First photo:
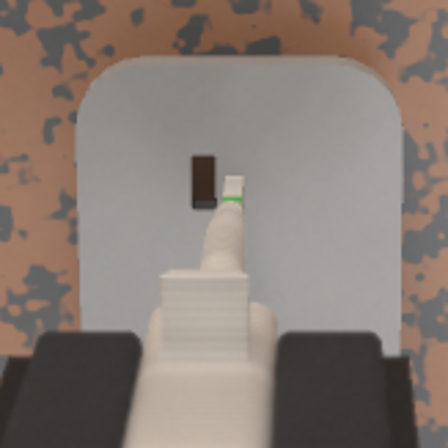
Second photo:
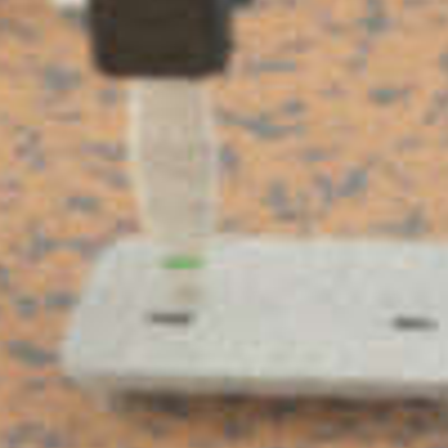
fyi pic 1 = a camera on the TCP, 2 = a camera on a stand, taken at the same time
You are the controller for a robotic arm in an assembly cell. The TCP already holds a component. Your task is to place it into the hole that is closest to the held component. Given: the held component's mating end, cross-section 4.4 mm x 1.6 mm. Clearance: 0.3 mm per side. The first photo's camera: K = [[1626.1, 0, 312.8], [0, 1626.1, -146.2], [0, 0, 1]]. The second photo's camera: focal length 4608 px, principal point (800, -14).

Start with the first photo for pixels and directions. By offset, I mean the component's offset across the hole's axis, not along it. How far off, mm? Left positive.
-2.9 mm
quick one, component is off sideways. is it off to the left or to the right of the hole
to the right
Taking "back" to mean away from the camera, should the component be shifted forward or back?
forward
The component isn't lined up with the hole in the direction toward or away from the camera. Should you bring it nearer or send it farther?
Nearer
